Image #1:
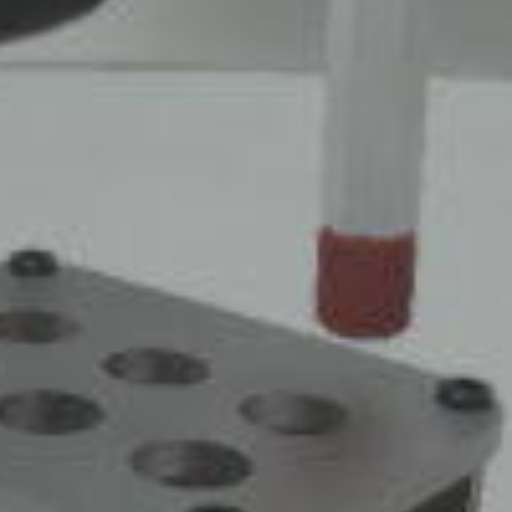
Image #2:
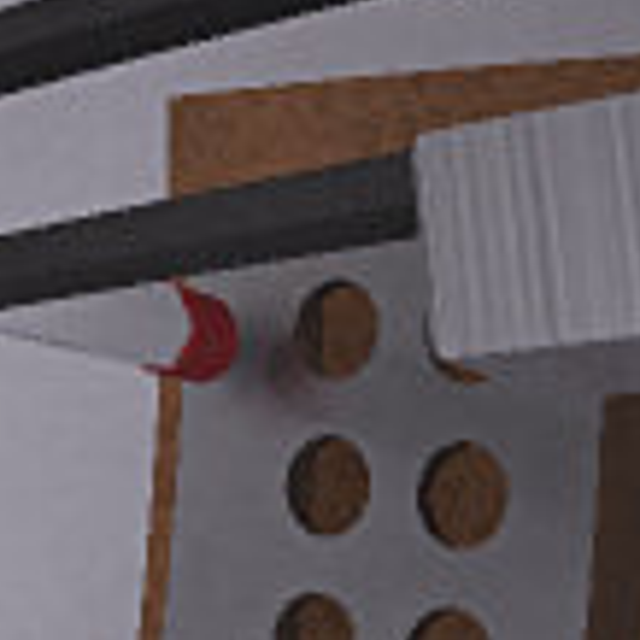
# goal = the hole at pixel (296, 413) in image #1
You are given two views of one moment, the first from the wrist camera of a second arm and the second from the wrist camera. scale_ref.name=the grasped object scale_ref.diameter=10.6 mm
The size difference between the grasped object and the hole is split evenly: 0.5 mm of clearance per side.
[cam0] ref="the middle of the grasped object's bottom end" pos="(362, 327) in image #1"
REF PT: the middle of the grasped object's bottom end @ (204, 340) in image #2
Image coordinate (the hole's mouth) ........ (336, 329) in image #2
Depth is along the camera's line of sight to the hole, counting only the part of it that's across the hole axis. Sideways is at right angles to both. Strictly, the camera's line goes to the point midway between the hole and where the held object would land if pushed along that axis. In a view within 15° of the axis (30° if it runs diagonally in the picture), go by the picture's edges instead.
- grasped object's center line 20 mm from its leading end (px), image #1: (373, 148)
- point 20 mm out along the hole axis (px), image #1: (314, 224)
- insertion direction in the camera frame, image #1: [-0.07, 0.90, 0.43]
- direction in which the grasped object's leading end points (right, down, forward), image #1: [-0.02, 0.90, 0.44]
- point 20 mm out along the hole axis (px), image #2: (250, 297)
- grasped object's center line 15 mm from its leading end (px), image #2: (139, 321)
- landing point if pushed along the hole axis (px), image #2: (226, 347)
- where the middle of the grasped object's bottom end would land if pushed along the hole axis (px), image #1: (357, 371)
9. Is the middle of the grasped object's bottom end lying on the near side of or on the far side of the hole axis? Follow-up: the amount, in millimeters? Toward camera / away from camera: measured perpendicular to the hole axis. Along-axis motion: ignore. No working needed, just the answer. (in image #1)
far side, 14.6 mm
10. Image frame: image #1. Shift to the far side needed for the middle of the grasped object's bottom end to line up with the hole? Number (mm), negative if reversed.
-14.6
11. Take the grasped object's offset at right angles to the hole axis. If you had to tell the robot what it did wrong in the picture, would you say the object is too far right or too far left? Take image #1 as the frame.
I'd say it's too far right.
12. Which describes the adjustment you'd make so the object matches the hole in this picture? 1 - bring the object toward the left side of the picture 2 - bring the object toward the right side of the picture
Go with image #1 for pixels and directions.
1
